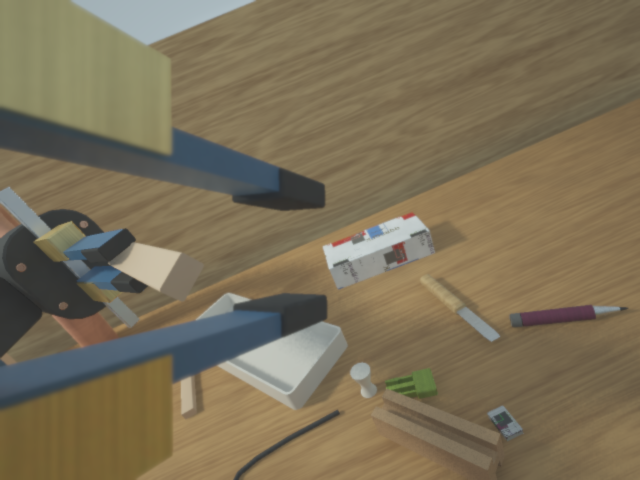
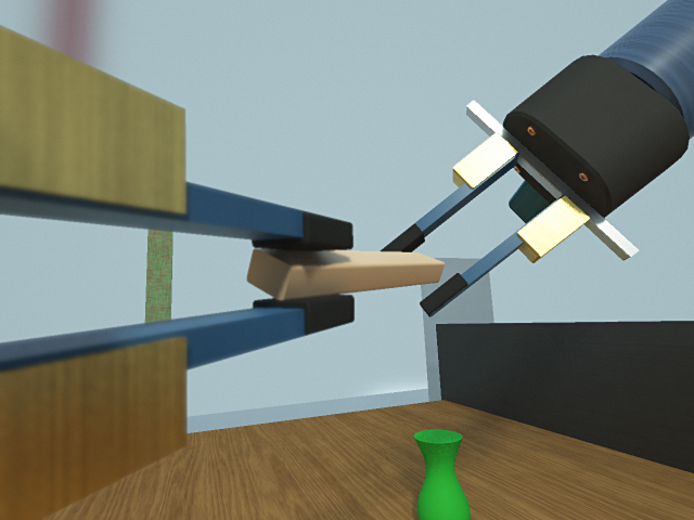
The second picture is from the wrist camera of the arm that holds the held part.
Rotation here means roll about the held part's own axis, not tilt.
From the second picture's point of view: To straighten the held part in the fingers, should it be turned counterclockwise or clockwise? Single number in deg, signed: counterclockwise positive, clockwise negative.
+21
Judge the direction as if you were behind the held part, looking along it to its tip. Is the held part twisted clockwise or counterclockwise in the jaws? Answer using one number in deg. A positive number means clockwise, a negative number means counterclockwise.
+21
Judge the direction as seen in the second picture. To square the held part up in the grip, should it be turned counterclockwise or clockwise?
Counterclockwise
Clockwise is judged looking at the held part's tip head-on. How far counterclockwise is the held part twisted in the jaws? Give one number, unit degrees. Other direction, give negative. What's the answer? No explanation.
+21
